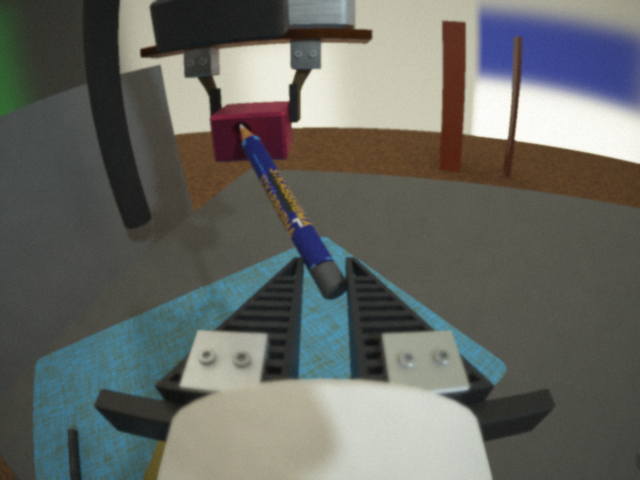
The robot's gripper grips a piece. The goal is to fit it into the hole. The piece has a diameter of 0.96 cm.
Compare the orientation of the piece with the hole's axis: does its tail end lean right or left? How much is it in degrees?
Right, 27°

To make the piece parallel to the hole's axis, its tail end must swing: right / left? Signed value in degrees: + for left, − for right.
+27

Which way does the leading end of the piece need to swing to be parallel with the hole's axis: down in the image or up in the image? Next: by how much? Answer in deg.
Down, 18°

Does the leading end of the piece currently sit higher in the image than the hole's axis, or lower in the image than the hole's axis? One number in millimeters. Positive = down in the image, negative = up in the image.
-3.8

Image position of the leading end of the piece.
[240, 125]

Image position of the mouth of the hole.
[241, 131]

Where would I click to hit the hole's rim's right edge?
[251, 131]

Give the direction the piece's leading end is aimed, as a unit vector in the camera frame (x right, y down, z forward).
[-0.45, -0.72, 0.52]

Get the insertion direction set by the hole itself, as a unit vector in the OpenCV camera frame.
[0.00, -0.56, 0.83]

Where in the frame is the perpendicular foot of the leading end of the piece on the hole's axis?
[241, 131]

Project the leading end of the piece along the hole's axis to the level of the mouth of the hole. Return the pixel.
[240, 125]
